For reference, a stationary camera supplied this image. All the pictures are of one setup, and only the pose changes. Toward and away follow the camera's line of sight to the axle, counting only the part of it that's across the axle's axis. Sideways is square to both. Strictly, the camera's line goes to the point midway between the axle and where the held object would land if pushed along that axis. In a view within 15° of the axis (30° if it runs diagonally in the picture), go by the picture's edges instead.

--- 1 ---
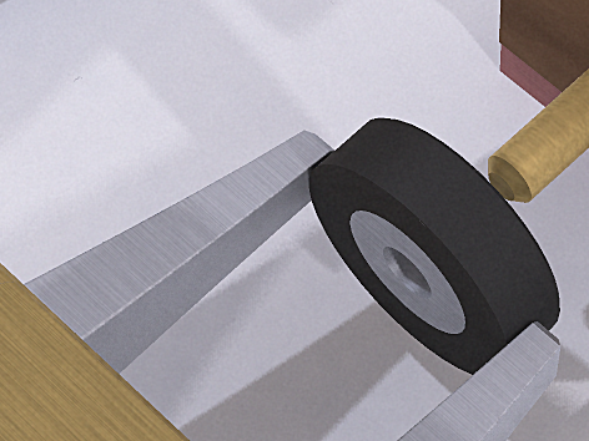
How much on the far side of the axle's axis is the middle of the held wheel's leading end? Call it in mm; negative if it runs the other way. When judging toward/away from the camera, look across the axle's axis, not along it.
1.4

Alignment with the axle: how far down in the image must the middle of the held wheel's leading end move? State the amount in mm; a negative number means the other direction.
0.0
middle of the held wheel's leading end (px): [461, 222]
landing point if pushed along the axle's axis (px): [499, 189]
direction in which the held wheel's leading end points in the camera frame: [0.69, -0.62, 0.37]

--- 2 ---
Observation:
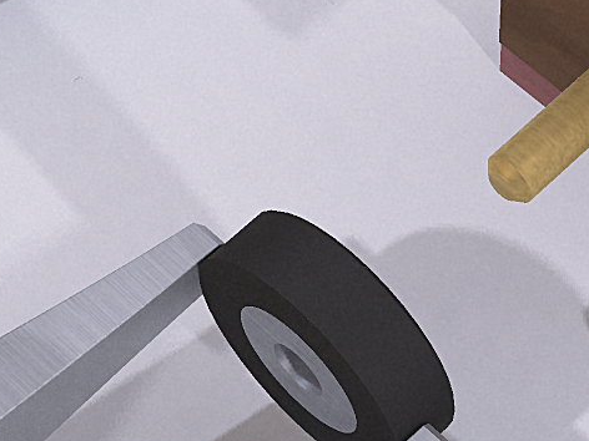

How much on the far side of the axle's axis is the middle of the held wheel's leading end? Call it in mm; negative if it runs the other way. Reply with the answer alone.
-0.3
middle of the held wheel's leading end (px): [355, 318]
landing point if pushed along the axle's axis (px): [501, 186]
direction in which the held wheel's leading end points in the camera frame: [0.69, -0.61, 0.39]

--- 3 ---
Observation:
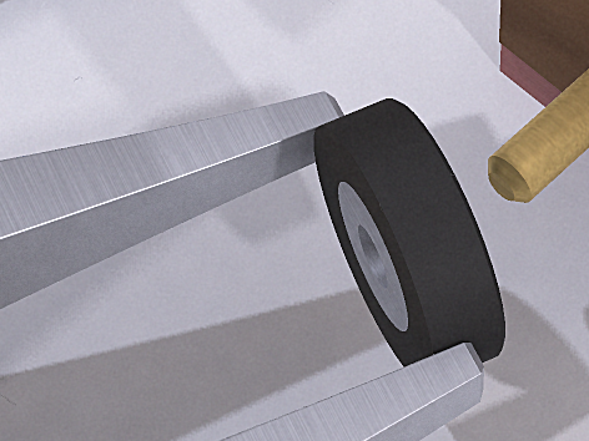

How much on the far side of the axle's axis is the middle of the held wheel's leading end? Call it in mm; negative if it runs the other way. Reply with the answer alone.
-3.4

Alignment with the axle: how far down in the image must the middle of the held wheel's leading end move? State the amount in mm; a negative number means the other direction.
1.5
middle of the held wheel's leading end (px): [444, 226]
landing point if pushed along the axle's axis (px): [501, 174]
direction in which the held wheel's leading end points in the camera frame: [0.89, -0.37, 0.25]

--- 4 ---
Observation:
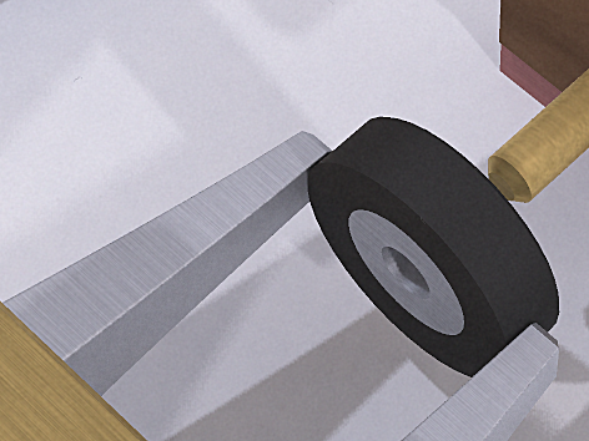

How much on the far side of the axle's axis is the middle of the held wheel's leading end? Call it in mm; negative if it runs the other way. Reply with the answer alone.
0.0

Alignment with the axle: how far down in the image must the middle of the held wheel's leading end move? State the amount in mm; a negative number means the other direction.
0.0
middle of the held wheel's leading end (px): [460, 223]
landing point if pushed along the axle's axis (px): [501, 186]
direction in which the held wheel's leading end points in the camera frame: [0.69, -0.61, 0.39]

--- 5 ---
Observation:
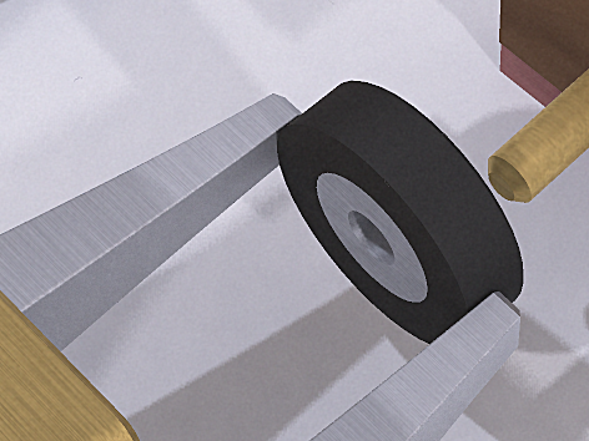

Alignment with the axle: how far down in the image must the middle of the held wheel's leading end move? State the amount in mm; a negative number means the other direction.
7.4
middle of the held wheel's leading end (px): [428, 191]
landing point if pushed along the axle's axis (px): [472, 152]
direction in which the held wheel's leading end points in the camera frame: [0.71, -0.59, 0.38]

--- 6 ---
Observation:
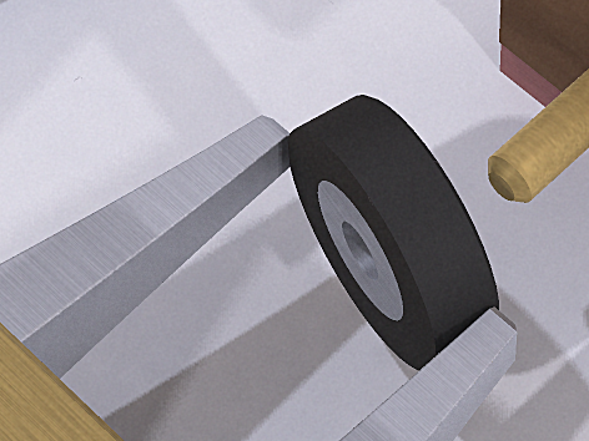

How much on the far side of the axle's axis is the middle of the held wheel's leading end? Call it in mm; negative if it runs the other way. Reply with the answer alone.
5.5

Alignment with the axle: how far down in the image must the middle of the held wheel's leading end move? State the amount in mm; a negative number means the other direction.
5.1
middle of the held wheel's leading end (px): [425, 214]
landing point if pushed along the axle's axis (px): [471, 172]
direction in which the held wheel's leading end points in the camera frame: [0.83, -0.46, 0.31]

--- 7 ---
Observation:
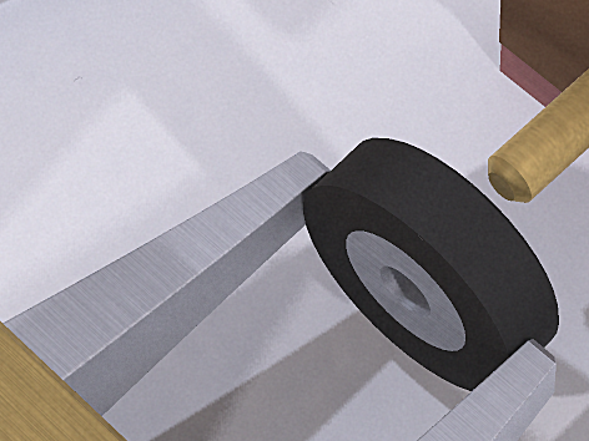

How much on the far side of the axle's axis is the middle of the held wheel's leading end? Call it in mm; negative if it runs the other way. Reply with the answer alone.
4.5

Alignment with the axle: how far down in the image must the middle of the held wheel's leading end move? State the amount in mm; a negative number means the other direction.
-1.6
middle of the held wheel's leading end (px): [456, 240]
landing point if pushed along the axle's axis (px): [500, 200]
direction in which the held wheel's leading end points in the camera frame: [0.65, -0.64, 0.41]

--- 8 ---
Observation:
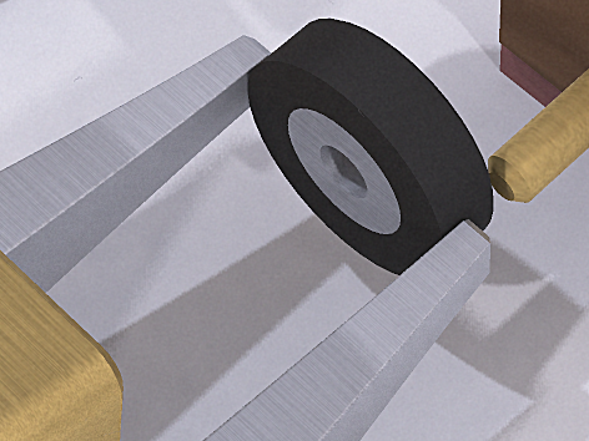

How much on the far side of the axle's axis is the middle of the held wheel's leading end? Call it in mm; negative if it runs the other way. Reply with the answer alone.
8.0

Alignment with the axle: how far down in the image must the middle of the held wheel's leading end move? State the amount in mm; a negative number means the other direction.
19.1
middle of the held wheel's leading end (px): [397, 125]
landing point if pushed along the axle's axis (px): [411, 113]
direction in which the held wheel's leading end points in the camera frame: [0.68, -0.60, 0.42]
